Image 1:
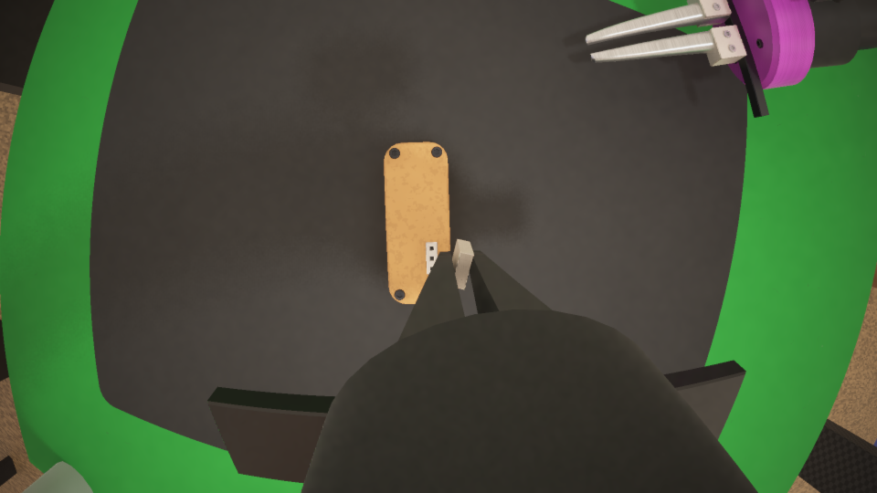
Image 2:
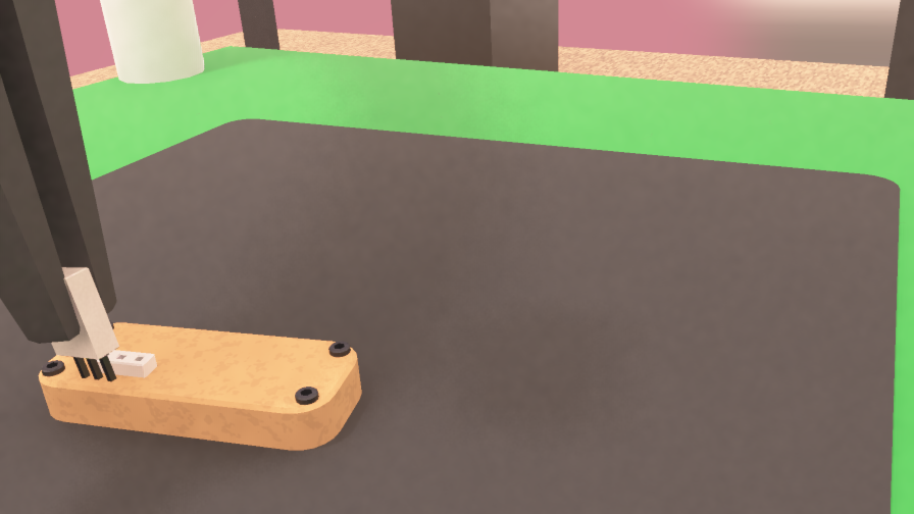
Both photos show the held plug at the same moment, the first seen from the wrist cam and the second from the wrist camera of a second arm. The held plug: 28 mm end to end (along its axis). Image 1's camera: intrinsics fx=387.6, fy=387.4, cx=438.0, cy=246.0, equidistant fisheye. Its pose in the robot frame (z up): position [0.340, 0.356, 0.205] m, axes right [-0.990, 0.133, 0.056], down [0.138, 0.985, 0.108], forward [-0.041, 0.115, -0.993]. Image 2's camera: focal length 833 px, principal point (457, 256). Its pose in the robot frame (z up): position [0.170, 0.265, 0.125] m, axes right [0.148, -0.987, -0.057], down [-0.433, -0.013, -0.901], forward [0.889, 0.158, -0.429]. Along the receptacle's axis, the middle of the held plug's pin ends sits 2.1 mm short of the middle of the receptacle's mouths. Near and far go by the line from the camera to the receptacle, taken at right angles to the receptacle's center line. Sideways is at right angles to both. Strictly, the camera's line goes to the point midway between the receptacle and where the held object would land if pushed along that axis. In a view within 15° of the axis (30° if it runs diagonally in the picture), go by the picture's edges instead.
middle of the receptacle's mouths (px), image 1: (432, 258)
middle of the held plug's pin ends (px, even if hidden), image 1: (458, 251)
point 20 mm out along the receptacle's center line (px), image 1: (433, 264)
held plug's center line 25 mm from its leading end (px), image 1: (461, 268)
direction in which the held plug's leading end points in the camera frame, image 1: [-0.01, -0.28, 0.96]
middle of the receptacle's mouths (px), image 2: (121, 356)
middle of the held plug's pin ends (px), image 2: (99, 378)
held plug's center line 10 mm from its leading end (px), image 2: (83, 341)
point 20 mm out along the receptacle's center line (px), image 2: (102, 287)
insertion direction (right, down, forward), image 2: [0.06, 0.90, 0.43]
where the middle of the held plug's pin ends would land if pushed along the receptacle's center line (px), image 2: (101, 385)
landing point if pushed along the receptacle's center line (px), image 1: (457, 251)

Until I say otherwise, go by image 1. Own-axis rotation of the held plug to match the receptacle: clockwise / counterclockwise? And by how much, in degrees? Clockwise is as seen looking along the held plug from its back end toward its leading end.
counterclockwise, 14.6°

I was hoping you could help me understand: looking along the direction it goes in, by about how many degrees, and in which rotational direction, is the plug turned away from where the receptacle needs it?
14.6° clockwise

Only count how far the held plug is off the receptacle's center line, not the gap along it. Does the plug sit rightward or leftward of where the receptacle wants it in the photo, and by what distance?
Rightward, 13 mm

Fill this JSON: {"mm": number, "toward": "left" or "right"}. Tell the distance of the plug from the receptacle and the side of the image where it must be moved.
{"mm": 13, "toward": "left"}

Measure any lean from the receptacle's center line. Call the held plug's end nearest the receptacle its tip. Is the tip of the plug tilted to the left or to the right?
The tip is tilted to the right.

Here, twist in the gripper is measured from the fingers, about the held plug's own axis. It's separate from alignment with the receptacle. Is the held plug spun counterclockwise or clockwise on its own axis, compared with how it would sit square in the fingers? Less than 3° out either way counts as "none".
clockwise

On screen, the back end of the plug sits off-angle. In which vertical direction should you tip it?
Up

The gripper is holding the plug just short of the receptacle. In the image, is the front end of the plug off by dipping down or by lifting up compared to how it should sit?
up

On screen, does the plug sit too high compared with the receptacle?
Yes
